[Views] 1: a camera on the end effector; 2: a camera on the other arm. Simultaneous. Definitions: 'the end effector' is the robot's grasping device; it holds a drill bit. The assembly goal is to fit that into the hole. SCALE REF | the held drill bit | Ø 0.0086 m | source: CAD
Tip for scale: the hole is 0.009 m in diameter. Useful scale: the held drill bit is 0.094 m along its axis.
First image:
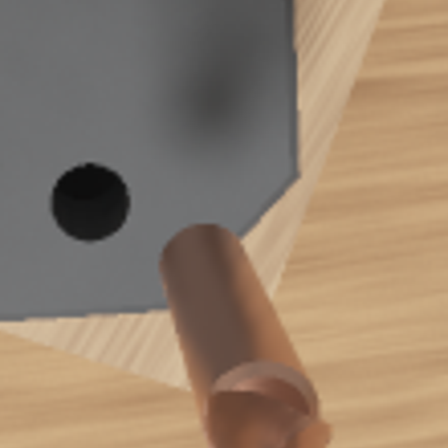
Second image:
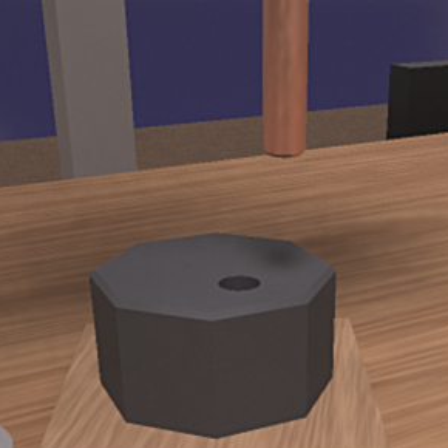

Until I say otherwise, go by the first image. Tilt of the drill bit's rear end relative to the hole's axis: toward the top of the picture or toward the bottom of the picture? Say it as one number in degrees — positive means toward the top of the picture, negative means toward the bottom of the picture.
-1
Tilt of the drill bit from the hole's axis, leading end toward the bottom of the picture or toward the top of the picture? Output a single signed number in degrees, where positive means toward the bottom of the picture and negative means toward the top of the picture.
-1
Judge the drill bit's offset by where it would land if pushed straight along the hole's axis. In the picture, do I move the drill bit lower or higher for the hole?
Move it higher in the picture.
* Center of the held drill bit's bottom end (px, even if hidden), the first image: [203, 264]
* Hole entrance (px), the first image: [90, 202]
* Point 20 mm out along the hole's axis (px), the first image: [97, 243]
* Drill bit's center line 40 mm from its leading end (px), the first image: [258, 410]
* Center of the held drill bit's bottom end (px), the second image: [284, 153]
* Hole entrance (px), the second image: [239, 283]
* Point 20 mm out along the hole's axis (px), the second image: [237, 190]
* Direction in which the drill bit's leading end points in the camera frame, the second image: [-0.01, 0.89, 0.46]
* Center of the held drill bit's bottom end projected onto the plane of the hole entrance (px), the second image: [284, 278]
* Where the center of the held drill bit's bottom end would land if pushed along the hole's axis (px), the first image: [178, 207]
